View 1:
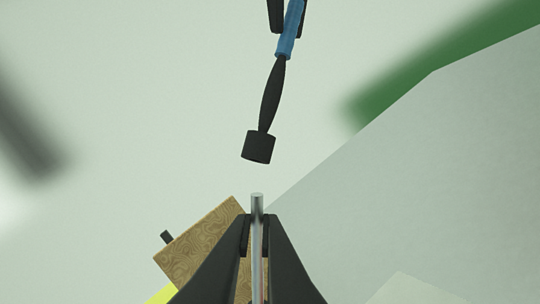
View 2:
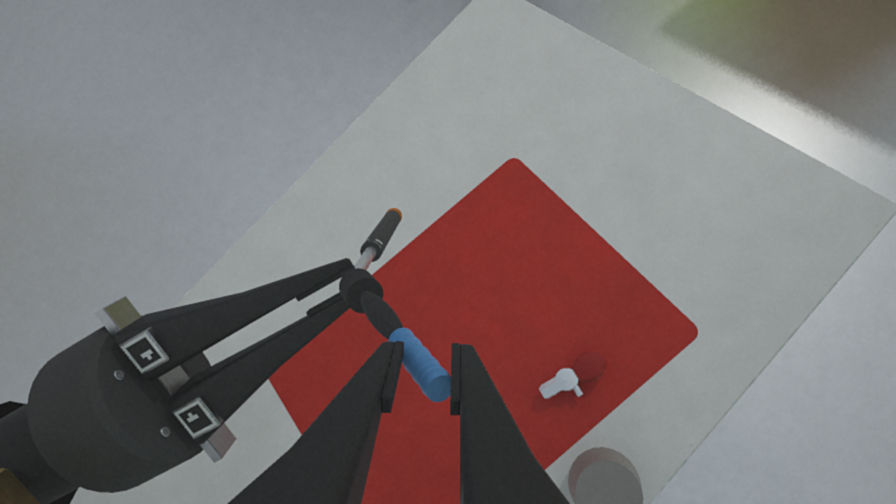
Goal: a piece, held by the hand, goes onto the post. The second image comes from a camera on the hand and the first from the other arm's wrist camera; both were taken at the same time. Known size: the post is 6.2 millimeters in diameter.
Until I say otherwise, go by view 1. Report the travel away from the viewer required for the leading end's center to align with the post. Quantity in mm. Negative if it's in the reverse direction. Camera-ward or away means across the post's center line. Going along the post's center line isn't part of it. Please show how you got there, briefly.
View 1: leading end at [255, 160], post at [256, 194]
View 2: leading end at [356, 285], post at [349, 285]
Let g be the gap along the axis, d the offset away from view 1's camera, and s the offset to the right in view 1
s ≈ -0.7 mm
In view 1 it looks 16.4 mm out along the axis: 0.94 g + 0.33 d = 16.4
In view 2 it looks -1.6 mm out along the axis: 0.36 g - 0.86 d + 0.37 s = -1.6
Solving: g = 14.7 mm, d = 7.7 mm
=> -7.7
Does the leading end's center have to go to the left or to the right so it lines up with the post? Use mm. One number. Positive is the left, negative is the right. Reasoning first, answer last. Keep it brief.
Leading end at [255, 160], post at [256, 194]
Gap along the axis ≈ 14.6 mm
Pushed straight on, it lands at [255, 189]
Its miss has a component of 1.4 px to the left
Scale that way ≈ 2.07 px/mm
Offset = 1.4 / 2.07 = 0.7 mm
=> -0.7
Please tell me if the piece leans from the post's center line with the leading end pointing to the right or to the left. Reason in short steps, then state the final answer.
Leading end at [255, 160]
50 mm back along its center line: [279, 65]
If it were straight, that would be at [253, 52]
The difference has a component of 27.4 px to the right
At about 2.08 px/mm, that's 27.4 / 2.08 = 13.2 mm
Its rear end leans asin(13.2 / 50) = 15° that way, so its leading end points to the left
=> Left
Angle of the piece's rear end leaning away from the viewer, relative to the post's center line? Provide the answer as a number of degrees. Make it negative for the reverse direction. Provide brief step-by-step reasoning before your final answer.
If it were straight, the piece would be seen about 77° from end-on
It's seen about 97° from end-on
Its rear end leans 97 - 77 = 20° away from the viewer, so its leading end points toward the viewer
=> 20
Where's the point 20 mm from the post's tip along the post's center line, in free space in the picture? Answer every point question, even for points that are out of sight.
[256, 152]
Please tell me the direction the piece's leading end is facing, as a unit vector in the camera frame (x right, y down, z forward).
[-0.25, 0.96, -0.14]
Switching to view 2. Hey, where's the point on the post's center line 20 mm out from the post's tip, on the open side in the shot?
[339, 300]
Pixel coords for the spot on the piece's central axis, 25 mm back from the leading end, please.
[374, 306]
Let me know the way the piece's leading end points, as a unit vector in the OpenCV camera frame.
[-0.41, -0.28, 0.87]
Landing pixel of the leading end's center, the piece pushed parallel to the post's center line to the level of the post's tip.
[362, 274]
